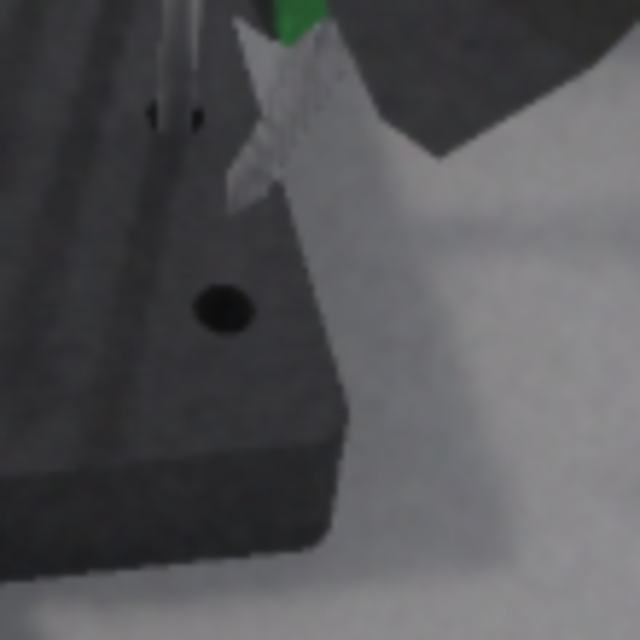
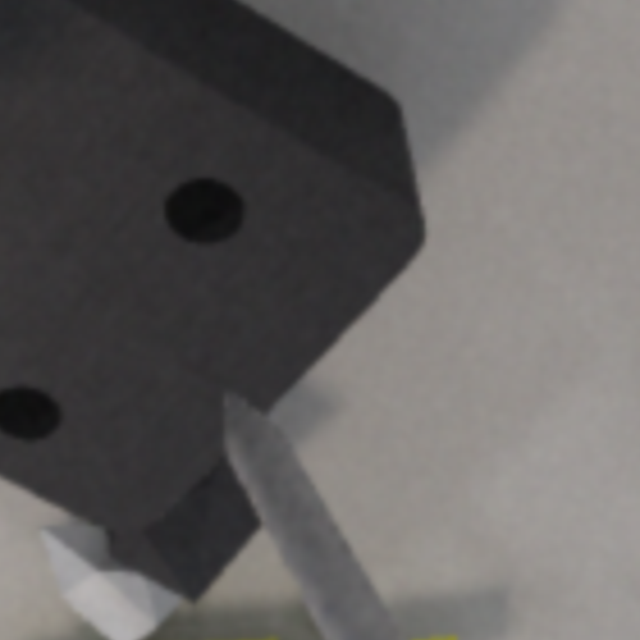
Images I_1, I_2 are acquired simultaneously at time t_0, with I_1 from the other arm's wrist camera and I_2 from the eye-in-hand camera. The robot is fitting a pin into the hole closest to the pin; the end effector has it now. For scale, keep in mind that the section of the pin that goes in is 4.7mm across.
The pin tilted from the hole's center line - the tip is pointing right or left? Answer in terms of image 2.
Left
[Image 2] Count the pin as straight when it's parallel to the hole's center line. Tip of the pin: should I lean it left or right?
Right.
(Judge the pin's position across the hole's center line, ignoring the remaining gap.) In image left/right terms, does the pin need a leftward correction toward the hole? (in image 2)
Yes
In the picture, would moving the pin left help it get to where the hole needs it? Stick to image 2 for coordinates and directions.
Yes
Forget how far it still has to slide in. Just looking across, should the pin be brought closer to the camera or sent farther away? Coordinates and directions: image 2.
closer
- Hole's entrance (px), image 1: (224, 309)
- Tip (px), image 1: (228, 212)
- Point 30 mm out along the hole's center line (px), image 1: (240, 140)
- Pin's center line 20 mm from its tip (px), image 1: (284, 124)
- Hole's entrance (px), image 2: (204, 211)
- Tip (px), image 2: (228, 394)
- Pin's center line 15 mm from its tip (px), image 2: (290, 508)
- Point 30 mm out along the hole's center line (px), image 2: (199, 418)
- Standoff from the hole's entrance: 23 mm
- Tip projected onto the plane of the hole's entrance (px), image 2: (229, 243)
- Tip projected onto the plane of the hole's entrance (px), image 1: (216, 337)
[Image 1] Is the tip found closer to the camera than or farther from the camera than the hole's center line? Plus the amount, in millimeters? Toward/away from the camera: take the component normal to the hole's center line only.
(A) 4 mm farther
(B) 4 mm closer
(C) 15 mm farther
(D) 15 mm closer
B
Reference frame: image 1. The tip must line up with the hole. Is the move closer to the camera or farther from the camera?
Farther
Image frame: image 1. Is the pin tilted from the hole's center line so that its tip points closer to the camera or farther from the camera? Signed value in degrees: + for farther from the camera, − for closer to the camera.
10.1
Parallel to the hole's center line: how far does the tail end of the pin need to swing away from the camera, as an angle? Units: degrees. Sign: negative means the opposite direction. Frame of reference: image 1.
10.1
